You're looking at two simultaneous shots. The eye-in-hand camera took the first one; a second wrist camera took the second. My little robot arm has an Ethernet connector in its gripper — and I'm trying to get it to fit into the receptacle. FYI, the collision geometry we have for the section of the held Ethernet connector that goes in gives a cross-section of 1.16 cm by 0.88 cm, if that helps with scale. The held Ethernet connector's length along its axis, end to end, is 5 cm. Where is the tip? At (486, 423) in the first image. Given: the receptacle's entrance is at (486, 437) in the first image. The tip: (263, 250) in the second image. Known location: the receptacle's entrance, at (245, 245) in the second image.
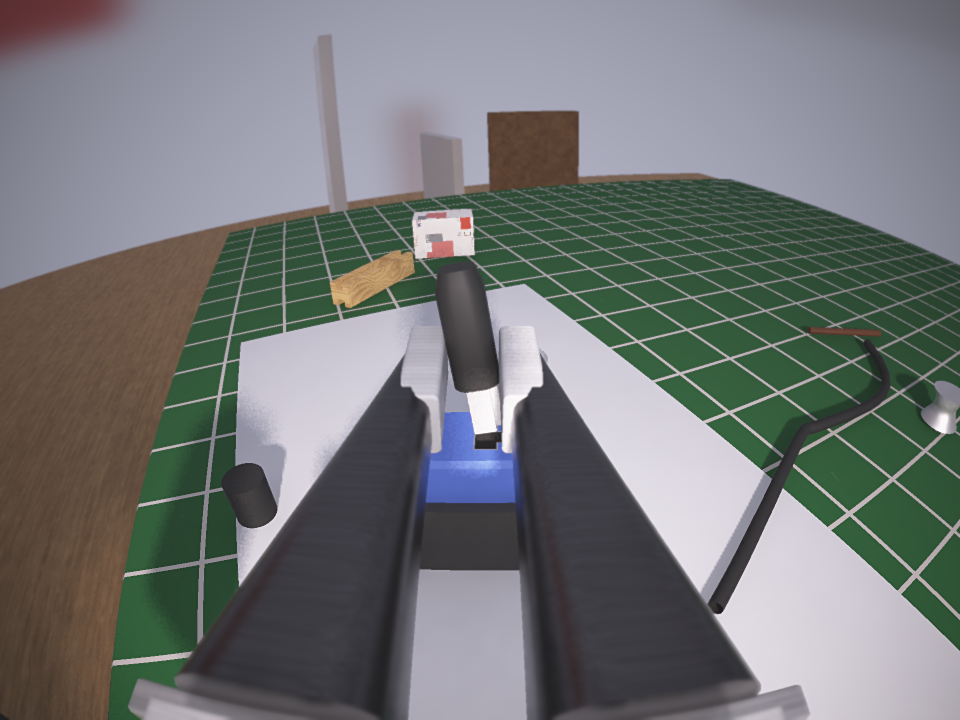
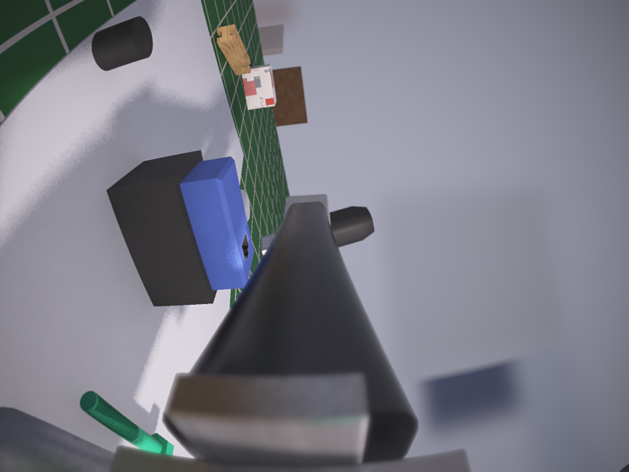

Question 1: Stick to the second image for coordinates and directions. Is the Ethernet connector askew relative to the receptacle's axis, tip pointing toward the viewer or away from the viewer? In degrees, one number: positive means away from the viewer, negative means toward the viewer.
-2
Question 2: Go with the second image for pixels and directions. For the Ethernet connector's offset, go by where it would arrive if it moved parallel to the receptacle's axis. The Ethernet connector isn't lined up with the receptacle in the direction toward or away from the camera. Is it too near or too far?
Too near
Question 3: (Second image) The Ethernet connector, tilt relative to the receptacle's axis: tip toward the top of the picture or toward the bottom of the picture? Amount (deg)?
10 degrees down
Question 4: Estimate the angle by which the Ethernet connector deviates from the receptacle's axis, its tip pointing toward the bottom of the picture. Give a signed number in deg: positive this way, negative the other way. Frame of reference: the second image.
+10
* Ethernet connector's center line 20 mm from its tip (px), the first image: (474, 365)
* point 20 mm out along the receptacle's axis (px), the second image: (287, 241)
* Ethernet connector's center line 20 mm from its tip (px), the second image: (306, 237)
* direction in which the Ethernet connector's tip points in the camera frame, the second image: [-0.96, 0.28, 0.00]
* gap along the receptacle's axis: 9 mm
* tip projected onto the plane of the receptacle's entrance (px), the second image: (243, 252)
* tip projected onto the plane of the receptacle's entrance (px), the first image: (486, 446)
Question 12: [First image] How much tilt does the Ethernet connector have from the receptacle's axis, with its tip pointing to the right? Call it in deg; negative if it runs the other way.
+8
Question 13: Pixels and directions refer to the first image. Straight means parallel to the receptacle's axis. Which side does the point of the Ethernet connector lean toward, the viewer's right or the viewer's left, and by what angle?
The viewer's right, 8°
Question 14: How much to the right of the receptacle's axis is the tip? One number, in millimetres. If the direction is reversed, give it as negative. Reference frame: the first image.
0
